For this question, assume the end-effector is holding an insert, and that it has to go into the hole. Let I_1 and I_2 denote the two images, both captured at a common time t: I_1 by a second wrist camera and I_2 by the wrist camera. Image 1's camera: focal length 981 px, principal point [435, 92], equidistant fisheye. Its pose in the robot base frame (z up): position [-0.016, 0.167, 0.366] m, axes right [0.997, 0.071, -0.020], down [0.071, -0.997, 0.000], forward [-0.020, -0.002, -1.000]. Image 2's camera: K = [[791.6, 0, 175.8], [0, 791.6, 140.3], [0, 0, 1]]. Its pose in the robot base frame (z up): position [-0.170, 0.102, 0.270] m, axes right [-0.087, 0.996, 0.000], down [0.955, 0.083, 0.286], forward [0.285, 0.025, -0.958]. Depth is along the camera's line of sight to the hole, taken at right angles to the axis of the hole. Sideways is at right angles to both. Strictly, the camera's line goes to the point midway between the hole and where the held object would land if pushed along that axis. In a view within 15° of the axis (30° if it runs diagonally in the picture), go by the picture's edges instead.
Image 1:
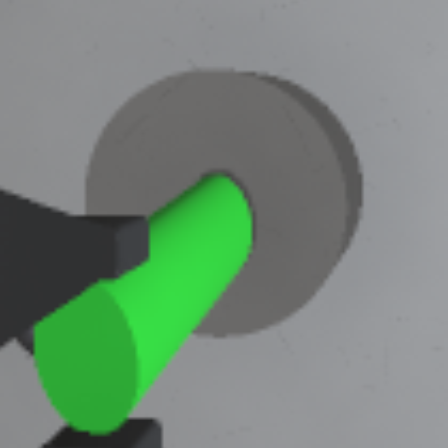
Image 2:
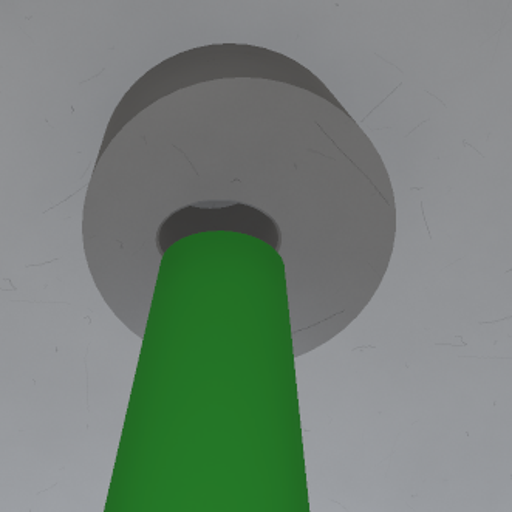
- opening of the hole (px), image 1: [219, 222]
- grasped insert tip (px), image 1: [217, 227]
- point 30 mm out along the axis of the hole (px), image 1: [194, 236]
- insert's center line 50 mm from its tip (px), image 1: [173, 270]
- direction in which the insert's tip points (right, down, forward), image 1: [0.00, -0.08, 1.00]
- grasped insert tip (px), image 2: [222, 268]
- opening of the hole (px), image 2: [218, 239]
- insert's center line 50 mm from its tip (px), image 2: [215, 384]
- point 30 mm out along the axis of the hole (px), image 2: [225, 291]
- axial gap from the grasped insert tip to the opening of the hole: 12.7 mm
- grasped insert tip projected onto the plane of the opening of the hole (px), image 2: [219, 247]
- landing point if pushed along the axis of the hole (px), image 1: [227, 221]
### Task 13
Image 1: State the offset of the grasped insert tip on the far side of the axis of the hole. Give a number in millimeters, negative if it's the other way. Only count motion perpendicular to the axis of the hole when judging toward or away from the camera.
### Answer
-2.3
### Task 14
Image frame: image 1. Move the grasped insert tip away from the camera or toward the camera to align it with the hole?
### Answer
away
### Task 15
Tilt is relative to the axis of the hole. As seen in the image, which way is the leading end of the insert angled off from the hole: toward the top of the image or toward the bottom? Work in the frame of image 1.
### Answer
top
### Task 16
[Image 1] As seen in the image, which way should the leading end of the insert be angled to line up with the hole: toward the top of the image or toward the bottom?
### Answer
bottom
